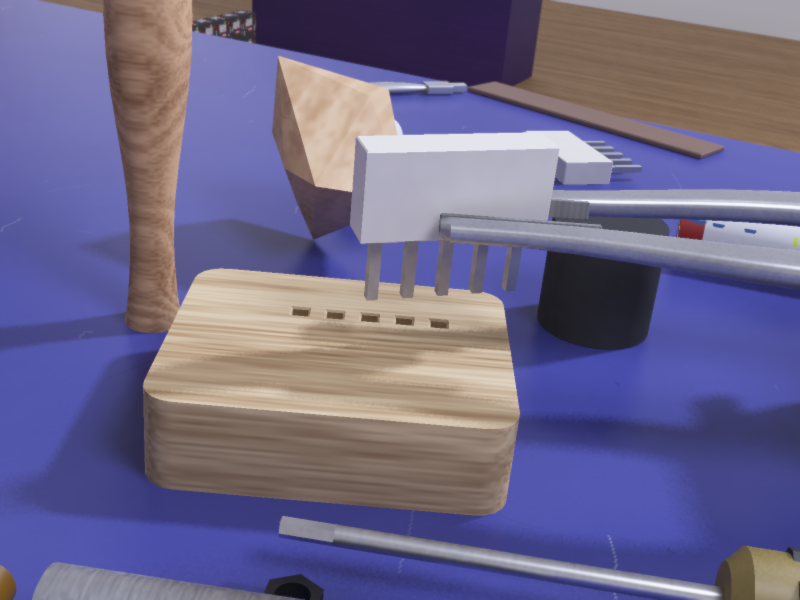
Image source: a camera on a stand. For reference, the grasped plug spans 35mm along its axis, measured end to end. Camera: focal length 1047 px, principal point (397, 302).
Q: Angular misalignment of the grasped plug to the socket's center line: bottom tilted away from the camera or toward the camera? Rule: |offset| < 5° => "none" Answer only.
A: none
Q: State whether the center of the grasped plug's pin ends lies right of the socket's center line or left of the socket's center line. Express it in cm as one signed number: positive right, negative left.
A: 1.55
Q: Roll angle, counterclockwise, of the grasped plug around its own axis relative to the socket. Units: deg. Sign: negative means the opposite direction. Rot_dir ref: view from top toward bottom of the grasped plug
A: 18
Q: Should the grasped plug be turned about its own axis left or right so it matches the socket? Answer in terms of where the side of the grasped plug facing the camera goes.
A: Left
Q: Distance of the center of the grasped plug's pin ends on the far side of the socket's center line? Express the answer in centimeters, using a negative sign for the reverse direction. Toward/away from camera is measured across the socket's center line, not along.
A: -0.71
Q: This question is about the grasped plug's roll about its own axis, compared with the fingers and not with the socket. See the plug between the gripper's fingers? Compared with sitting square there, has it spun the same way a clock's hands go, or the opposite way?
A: It has spun the opposite way to a clock's hands, by 18°.
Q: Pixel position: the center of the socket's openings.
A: (369, 317)
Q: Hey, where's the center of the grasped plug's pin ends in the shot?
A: (441, 293)
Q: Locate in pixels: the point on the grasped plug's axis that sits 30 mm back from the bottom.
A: (456, 165)
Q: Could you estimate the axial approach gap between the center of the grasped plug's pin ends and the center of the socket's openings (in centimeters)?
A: 1.11 cm
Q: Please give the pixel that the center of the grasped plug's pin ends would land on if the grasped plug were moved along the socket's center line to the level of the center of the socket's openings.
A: (435, 337)
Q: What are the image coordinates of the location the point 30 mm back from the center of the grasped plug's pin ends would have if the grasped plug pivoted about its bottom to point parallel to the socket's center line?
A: (455, 162)
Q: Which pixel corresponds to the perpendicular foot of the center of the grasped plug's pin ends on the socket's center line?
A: (373, 273)
